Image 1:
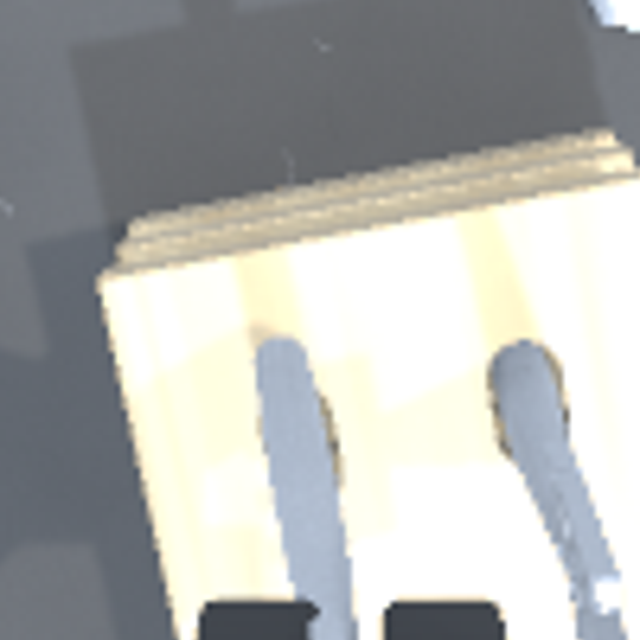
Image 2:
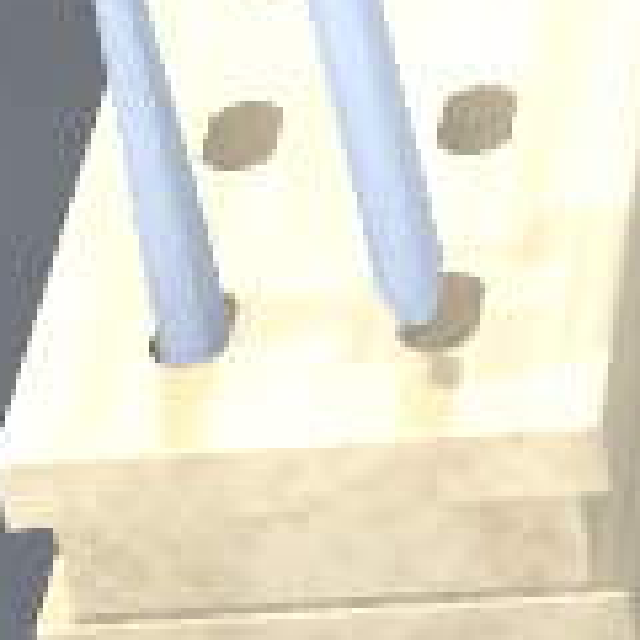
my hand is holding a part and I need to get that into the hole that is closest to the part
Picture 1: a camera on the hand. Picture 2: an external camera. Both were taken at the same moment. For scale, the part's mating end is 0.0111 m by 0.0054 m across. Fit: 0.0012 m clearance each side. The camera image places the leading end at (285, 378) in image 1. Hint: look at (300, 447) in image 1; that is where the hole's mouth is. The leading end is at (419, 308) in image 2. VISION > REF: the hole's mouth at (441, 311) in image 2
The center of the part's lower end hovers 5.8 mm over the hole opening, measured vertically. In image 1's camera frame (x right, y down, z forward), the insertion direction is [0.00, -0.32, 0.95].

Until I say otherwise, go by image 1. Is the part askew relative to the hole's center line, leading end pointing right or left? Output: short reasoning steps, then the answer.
Leading end at (285, 378)
50 mm back along its center line: (315, 550)
If it were straight, that would be at (268, 513)
The difference has a component of 46.7 px right
At about 12.69 px/mm, that's 46.7 / 12.69 = 3.7 mm
Its rear end leans asin(3.7 / 50) = 4° that way, so its leading end points left
Final answer: Left
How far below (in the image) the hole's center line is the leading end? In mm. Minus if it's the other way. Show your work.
Leading end at (285, 378), hole at (300, 447)
Gap along the axis ≈ 5.8 mm
Pushed straight in, it lands at (286, 366)
Its miss has a component of 80.3 px up in the image
Scale that way ≈ 9.67 px/mm
Offset = 80.3 / 9.67 = 8.3 mm
Final answer: -8.3
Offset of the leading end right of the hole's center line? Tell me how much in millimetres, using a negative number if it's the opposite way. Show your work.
Leading end at (285, 378), hole at (300, 447)
Gap along the axis ≈ 5.8 mm
Pushed straight in, it lands at (286, 366)
Its miss has a component of 13.4 px left
Scale that way ≈ 9.87 px/mm
Offset = 13.4 / 9.87 = 1.4 mm
Final answer: -1.4
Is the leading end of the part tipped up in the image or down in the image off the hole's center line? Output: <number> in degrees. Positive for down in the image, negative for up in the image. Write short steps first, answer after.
Leading end at (285, 378)
50 mm back along its center line: (315, 550)
If it were straight, that would be at (268, 513)
The difference has a component of 38.5 px down in the image
At about 12.23 px/mm, that's 38.5 / 12.23 = 3.1 mm
Its rear end leans asin(3.1 / 50) = 4° that way, so its leading end points up in the image
Final answer: -4
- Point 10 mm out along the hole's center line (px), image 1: (298, 471)
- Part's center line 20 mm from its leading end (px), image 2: (372, 116)
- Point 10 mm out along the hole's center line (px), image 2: (424, 221)
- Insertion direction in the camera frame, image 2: [0.08, 0.80, 0.60]
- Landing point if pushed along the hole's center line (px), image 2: (429, 361)
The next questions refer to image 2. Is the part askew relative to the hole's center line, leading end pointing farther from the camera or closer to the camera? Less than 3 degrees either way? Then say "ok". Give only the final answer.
Closer
